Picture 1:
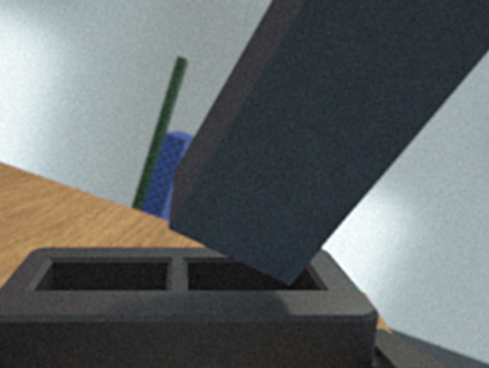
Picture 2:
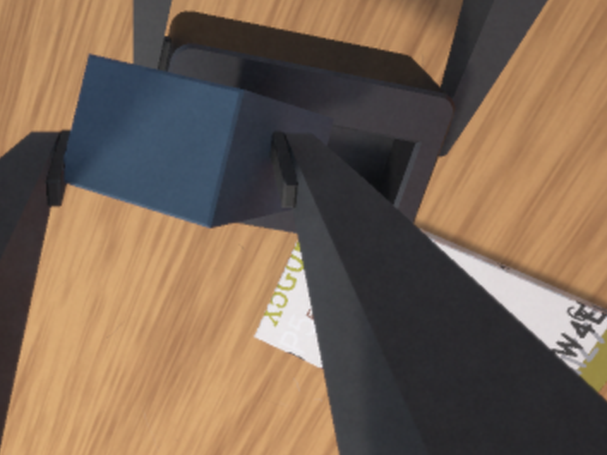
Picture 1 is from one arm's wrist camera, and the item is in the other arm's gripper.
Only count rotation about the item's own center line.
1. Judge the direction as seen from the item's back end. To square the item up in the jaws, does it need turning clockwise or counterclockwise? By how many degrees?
14° counterclockwise
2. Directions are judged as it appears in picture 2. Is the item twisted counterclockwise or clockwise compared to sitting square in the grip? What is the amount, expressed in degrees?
14° clockwise
